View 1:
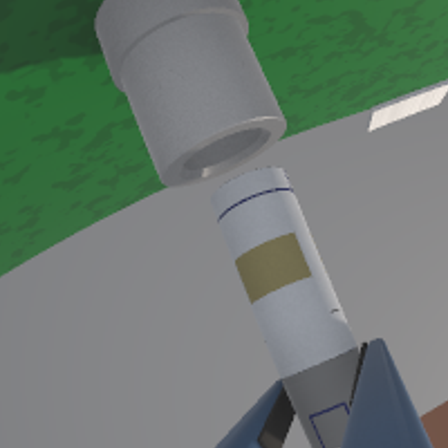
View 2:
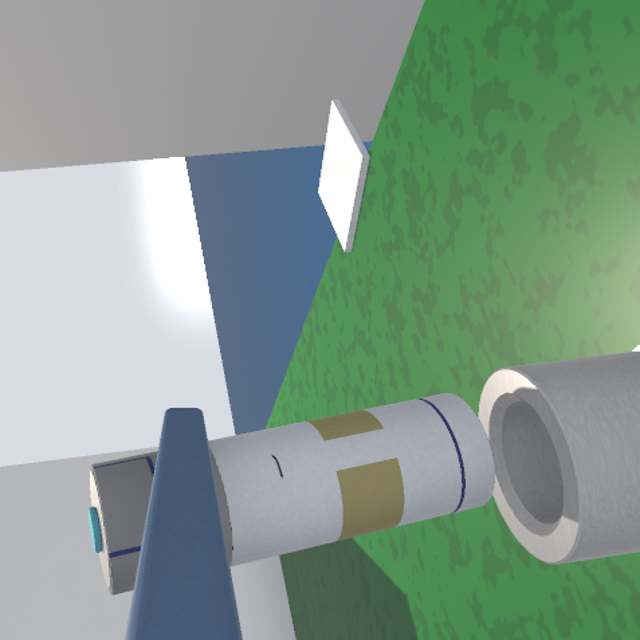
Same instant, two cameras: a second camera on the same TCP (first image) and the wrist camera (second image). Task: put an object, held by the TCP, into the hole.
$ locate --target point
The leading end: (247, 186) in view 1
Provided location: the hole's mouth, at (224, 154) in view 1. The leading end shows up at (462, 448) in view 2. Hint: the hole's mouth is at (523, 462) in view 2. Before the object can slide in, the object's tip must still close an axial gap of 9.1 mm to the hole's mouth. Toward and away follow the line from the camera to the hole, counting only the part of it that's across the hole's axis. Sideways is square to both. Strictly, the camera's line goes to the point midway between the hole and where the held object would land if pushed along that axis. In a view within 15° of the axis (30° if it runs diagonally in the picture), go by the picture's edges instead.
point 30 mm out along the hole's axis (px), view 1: (272, 259)
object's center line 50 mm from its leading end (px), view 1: (319, 364)
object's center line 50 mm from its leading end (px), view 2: (211, 503)
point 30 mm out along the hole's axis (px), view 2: (367, 483)
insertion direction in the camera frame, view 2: [0.99, -0.09, 0.12]
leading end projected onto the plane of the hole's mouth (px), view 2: (507, 442)
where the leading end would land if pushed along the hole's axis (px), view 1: (234, 156)
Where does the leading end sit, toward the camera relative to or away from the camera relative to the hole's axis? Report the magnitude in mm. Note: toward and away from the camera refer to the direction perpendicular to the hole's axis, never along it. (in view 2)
away, 4 mm
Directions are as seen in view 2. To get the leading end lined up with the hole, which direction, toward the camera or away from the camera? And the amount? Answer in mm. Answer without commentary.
toward, 4 mm
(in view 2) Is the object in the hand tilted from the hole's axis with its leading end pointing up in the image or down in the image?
up
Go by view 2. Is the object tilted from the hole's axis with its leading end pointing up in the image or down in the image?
up
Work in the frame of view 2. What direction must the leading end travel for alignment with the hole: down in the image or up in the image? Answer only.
down
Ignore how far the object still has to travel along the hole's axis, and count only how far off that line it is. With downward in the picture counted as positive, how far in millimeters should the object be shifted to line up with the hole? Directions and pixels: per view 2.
+4 mm
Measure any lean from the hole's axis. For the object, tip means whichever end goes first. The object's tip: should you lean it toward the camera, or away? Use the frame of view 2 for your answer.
toward
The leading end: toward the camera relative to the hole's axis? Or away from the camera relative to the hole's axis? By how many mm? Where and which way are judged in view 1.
away, 5 mm
